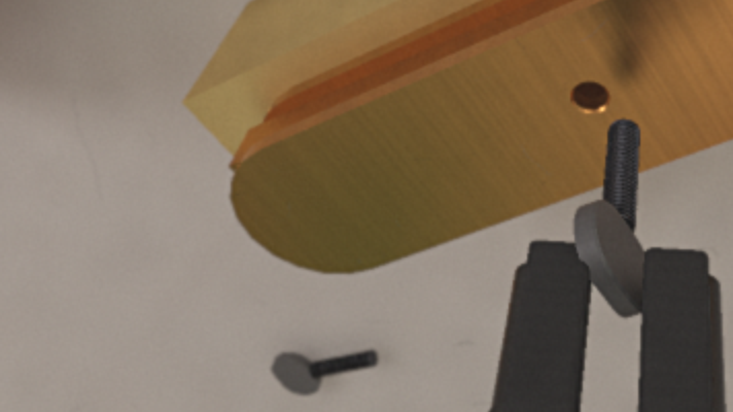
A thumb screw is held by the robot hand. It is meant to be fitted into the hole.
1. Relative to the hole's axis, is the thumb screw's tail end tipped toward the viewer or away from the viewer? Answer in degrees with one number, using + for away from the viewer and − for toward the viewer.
0
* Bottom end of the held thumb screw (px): (624, 130)
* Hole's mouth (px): (590, 97)
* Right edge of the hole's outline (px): (608, 99)
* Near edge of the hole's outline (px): (591, 83)
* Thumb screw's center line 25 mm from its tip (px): (613, 291)
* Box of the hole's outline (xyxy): [572, 83, 608, 111]
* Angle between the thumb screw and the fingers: 0 degrees
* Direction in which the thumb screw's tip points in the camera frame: [0.09, -0.57, 0.81]
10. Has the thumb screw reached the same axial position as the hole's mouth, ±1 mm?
No
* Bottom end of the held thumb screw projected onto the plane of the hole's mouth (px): (626, 98)
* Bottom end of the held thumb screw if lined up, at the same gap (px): (586, 129)
